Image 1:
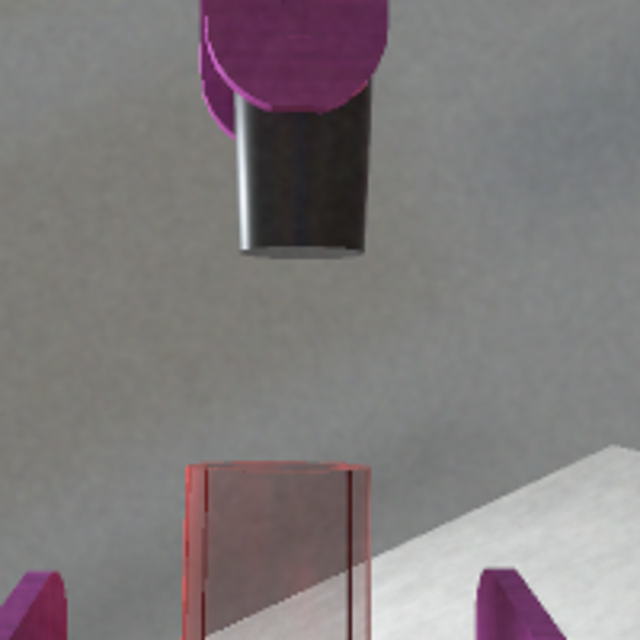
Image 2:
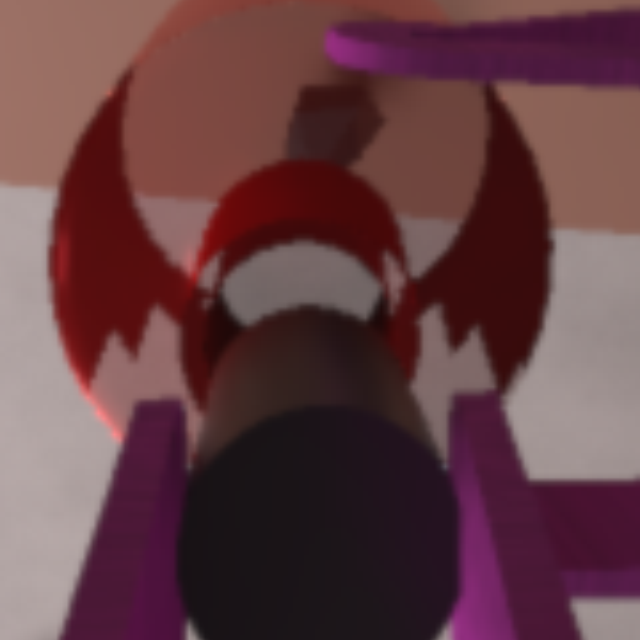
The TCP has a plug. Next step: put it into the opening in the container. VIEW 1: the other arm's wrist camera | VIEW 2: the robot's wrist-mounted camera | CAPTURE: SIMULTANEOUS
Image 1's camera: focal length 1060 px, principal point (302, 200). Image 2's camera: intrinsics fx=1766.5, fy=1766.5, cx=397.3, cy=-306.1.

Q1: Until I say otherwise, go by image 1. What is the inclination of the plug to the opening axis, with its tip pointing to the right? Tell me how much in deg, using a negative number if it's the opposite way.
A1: 0

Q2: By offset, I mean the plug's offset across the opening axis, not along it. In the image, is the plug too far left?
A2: No

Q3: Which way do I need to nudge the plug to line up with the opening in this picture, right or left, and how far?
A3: Left, 2 mm

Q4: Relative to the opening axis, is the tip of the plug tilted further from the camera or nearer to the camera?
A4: further

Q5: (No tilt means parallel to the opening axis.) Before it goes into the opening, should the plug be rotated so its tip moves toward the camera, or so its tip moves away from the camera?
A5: It should be rotated so its tip moves toward the camera.
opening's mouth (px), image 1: (278, 466)
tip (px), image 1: (301, 253)
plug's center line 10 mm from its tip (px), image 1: (302, 169)
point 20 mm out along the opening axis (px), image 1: (280, 290)
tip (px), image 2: (308, 408)
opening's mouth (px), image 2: (300, 340)
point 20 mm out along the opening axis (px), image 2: (298, 420)
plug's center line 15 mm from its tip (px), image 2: (315, 487)
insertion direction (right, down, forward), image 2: [-0.05, 0.07, 1.00]
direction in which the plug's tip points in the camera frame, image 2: [-0.08, 0.06, 0.99]
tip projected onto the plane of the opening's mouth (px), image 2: (309, 313)
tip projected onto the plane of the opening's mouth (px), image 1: (299, 466)

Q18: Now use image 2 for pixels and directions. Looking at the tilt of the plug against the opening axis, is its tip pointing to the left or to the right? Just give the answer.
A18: left

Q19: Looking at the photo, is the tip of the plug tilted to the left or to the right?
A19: To the left.

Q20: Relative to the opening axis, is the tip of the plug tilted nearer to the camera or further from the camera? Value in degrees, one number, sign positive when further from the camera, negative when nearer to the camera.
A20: 0
